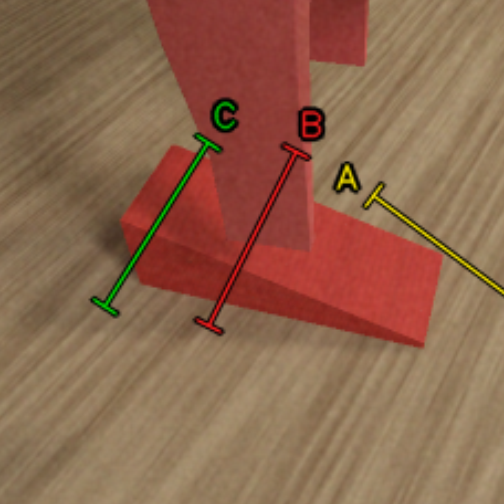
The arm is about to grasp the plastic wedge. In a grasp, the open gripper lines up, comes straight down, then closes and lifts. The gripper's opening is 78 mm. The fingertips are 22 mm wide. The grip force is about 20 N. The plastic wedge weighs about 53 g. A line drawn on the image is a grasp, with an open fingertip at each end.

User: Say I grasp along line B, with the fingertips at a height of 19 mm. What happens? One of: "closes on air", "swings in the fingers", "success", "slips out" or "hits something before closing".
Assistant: success
